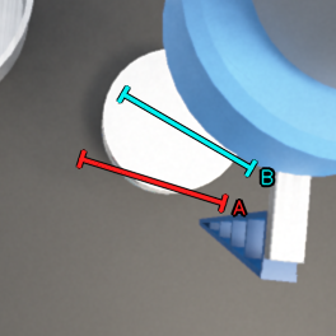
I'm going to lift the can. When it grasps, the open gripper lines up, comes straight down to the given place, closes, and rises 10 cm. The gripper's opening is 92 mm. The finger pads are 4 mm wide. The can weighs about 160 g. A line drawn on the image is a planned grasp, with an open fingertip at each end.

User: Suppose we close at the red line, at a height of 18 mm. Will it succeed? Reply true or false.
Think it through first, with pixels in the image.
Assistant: Open fingertips: (81, 159) and (223, 203)
Way in: clear.
The fingers overlap it by 17 mm from their tips.
They only catch its edge, so the first finger pushes it aside.
Answer: false
